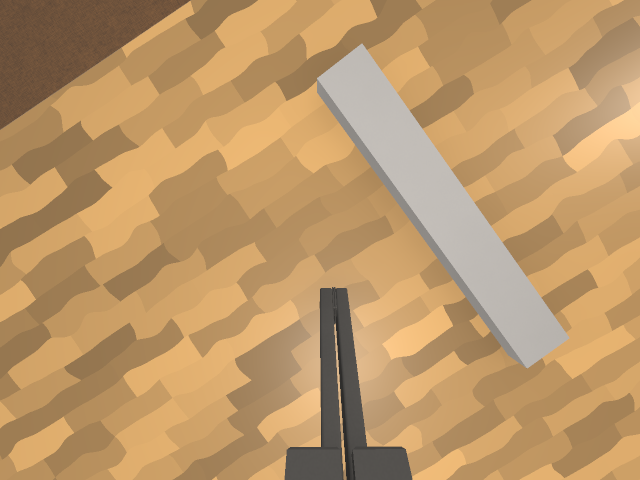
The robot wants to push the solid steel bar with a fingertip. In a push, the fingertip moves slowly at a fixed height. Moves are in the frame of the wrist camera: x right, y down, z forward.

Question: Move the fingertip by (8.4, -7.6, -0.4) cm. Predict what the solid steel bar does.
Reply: It slides, and turns clockwise by about 30° (seen from above).
